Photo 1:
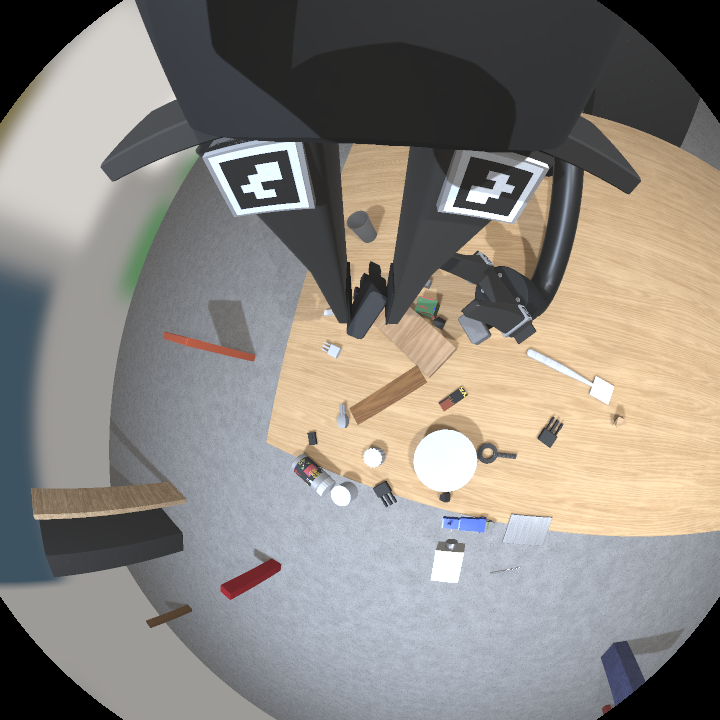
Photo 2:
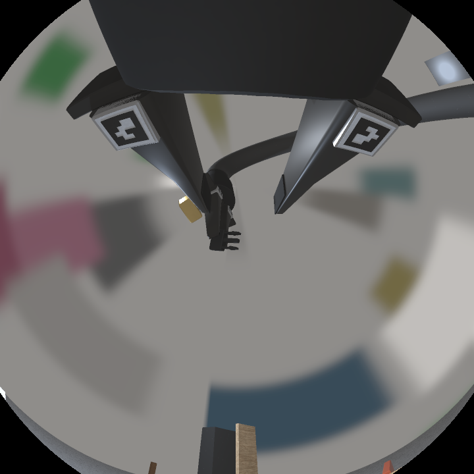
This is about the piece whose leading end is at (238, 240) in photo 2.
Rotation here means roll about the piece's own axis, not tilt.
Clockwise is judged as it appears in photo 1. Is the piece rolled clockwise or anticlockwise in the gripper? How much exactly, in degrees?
27 deg clockwise
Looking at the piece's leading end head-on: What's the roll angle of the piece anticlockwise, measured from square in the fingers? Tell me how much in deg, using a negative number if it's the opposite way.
27
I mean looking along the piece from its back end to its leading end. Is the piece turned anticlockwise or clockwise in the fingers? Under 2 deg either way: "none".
clockwise
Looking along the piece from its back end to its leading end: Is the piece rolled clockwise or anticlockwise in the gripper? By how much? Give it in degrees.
27 deg clockwise
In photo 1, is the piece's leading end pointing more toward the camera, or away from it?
away
